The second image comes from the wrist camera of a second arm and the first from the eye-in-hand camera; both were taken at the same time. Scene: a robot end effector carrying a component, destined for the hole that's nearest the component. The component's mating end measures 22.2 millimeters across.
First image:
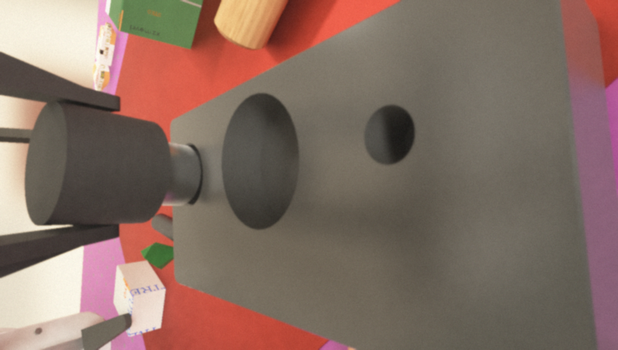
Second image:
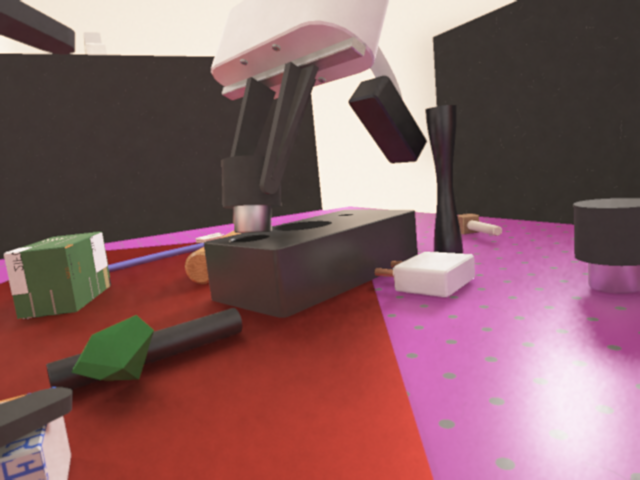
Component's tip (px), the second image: x=253, y=232
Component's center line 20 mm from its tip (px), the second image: x=252, y=198
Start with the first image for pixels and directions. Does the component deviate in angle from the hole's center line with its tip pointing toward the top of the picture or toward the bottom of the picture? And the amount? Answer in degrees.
Down, 5°
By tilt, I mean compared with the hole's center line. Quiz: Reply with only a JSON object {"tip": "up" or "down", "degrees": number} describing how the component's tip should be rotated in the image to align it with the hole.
{"tip": "up", "degrees": 5}
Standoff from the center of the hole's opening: 3.2 mm
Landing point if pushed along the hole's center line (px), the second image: x=253, y=237
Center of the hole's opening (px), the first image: x=188, y=174
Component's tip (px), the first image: x=183, y=175
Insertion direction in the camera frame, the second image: [0.10, 0.98, 0.15]
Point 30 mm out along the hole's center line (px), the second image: x=243, y=187
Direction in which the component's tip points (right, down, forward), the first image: [0.61, 0.09, 0.79]
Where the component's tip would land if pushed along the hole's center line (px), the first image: x=191, y=175
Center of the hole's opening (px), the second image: x=249, y=238
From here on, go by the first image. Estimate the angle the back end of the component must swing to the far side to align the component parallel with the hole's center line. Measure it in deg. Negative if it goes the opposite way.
10
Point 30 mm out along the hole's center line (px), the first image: x=98, y=174
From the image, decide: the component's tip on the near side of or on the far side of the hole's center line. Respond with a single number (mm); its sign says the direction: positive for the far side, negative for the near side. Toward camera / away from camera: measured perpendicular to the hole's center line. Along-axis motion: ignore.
-2.7
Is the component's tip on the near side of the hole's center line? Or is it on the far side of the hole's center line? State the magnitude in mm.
Near side, 2.7 mm
